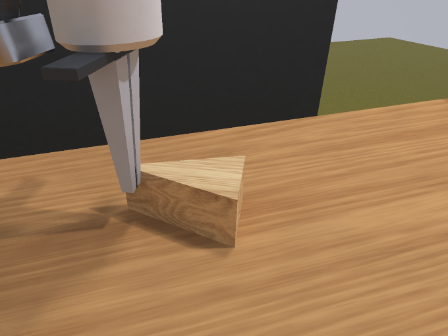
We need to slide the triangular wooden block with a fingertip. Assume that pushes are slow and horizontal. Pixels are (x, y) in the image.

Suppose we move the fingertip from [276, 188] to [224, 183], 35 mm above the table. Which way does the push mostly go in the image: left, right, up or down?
left

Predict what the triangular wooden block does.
It slides along with almost no turn.
